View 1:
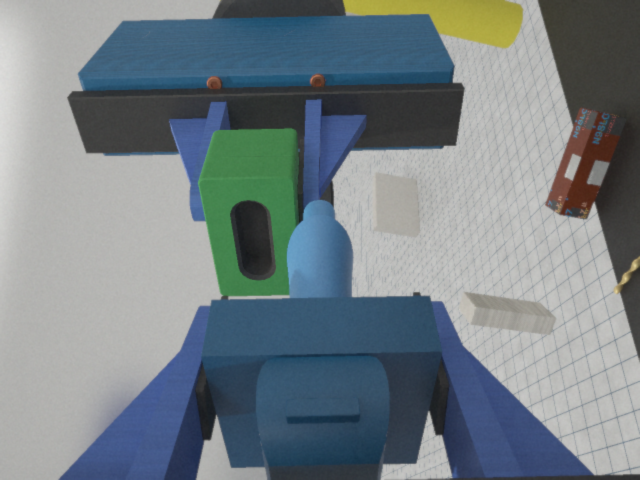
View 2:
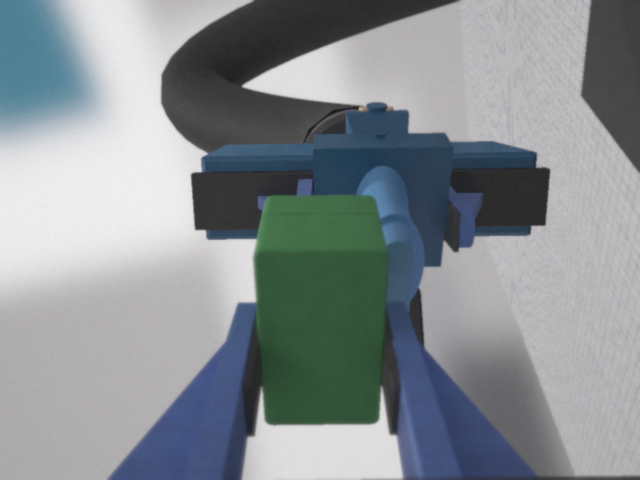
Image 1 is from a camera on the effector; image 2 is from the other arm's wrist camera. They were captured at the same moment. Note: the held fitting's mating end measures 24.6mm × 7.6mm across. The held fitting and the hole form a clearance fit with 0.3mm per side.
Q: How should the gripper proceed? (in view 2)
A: Swing the held fitting's back end 2.7° away from the camera, pivoting on its tip. Move the held fitting 16.5 mm left and 6.1 mm toward the camera. Then slide it straight in.
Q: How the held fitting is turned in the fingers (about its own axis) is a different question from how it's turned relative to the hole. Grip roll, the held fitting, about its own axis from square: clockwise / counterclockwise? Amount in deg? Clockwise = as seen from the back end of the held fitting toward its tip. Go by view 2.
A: 0.0°
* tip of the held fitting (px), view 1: (319, 236)
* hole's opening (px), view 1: (253, 242)
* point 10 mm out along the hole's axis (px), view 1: (250, 269)
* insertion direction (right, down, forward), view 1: [-0.01, -0.63, 0.77]
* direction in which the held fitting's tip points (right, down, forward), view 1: [-0.02, -0.67, 0.74]
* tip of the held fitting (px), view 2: (395, 285)
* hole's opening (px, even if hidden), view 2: (321, 277)
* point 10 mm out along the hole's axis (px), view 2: (320, 256)
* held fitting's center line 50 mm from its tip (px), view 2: (377, 193)
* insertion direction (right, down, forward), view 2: [0.01, 0.45, -0.89]
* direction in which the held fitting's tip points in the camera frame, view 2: [0.00, 0.49, -0.87]
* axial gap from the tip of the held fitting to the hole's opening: 2.7 mm
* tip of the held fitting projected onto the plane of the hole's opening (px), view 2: (397, 291)
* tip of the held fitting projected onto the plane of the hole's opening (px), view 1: (319, 229)
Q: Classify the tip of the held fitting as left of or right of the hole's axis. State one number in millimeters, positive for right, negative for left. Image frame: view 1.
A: 16.6
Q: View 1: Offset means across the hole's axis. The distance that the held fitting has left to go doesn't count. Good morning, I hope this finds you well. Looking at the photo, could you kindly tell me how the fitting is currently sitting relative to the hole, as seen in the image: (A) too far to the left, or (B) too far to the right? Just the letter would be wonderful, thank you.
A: B
